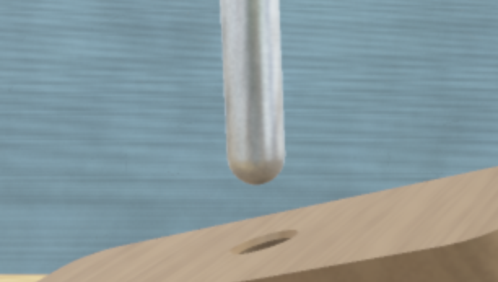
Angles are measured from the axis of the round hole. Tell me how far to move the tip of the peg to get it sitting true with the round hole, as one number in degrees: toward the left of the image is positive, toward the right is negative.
-15°
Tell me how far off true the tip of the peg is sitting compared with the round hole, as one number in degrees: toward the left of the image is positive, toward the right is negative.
15°
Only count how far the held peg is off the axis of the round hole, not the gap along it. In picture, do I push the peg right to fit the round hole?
No
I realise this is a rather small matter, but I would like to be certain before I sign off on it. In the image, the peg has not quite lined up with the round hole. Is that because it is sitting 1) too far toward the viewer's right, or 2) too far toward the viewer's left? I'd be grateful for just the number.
1
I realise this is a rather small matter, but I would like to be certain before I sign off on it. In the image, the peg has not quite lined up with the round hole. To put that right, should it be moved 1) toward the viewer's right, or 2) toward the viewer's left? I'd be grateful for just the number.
2
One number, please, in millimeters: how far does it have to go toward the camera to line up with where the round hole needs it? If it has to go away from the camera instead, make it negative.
-6 mm
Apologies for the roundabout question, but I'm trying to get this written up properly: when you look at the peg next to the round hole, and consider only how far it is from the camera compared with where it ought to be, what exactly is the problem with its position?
It's too close to the camera
